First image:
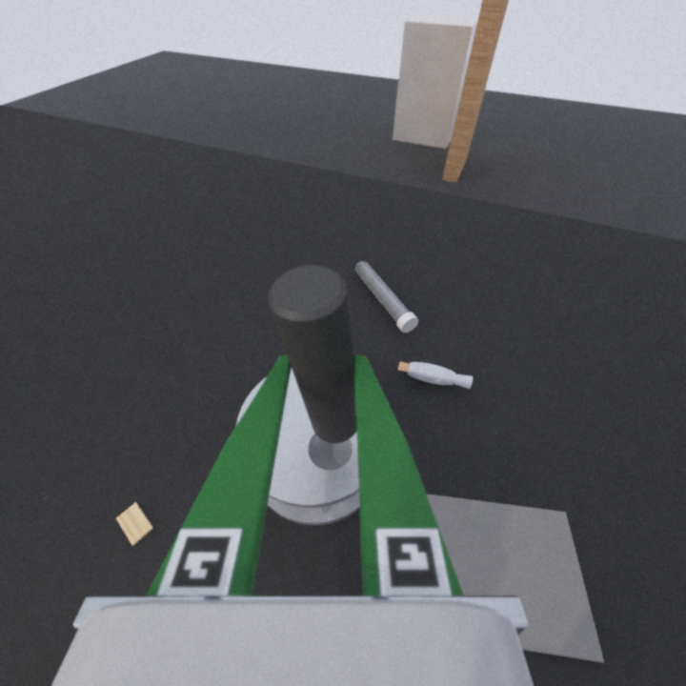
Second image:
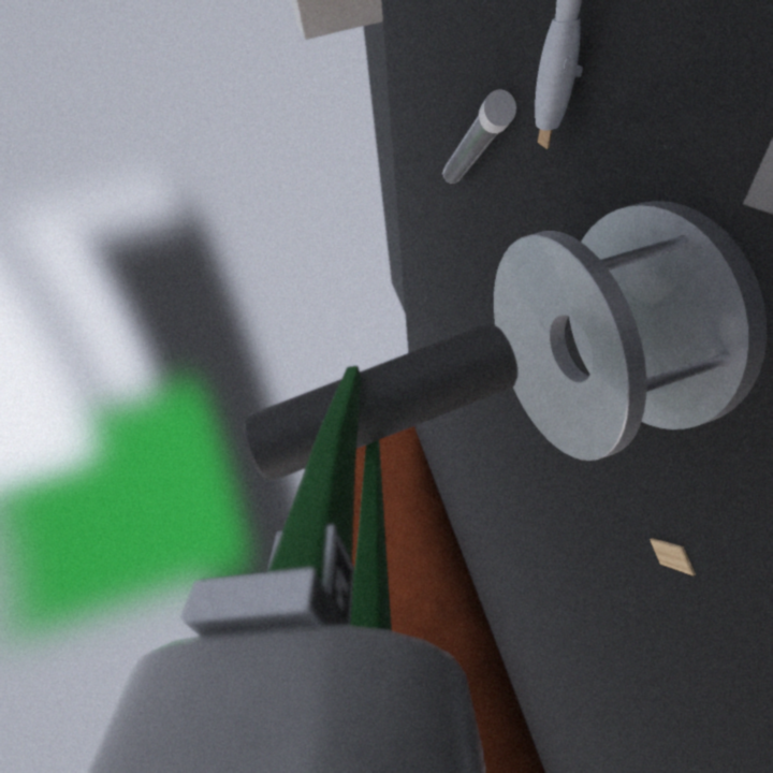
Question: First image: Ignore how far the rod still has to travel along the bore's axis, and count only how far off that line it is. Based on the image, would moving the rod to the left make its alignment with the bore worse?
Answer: No
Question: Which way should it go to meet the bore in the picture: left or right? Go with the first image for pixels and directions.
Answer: Left
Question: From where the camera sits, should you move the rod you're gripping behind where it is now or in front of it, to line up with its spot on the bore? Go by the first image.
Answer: In front
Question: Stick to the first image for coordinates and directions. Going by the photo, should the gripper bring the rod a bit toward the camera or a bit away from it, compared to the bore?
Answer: A bit toward the camera, 5 mm.
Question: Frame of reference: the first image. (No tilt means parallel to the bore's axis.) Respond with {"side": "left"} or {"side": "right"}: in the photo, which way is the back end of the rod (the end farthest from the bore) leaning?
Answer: {"side": "left"}
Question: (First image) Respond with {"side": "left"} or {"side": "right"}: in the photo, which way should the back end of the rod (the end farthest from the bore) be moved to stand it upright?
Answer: {"side": "right"}
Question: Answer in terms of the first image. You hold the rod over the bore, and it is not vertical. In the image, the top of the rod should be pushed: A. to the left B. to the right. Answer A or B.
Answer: B
